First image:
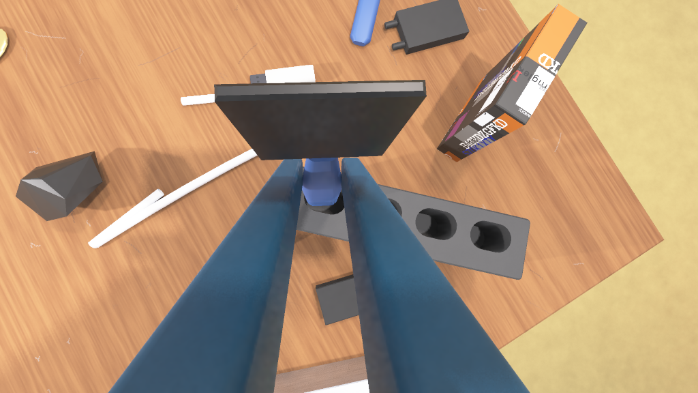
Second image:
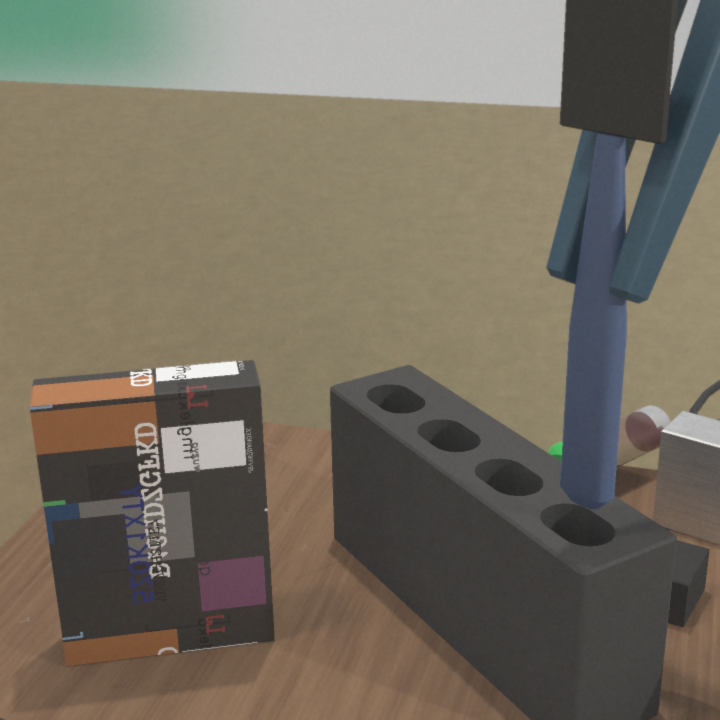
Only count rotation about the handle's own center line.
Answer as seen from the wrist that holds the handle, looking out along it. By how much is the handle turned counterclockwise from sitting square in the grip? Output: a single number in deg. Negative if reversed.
3

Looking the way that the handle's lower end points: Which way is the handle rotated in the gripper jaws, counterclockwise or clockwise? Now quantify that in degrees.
Counterclockwise, 3°
